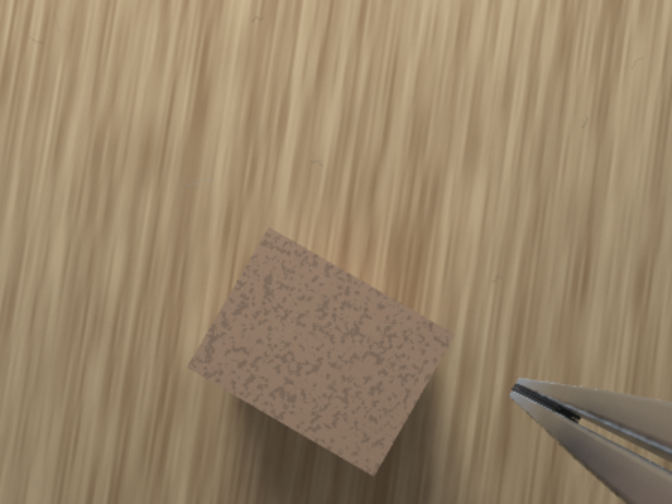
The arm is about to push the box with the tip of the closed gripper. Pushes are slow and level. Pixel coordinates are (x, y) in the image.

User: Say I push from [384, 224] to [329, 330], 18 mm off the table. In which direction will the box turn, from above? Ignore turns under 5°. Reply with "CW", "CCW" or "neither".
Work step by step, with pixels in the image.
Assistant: In the image, it goes mostly down.
The center of mass is at [324, 342].
The push's line passes through the center of mass.
Pushing down, through the center of mass, slides it with almost no turn.
Answer: neither
